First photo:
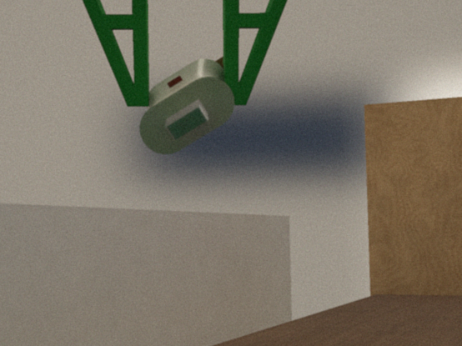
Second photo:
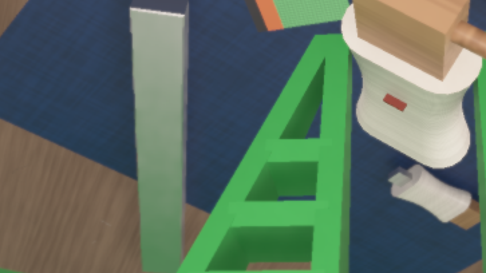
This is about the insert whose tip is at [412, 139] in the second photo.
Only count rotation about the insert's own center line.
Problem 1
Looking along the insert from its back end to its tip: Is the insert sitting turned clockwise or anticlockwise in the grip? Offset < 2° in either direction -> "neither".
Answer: clockwise
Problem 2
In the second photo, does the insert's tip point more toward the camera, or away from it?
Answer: away
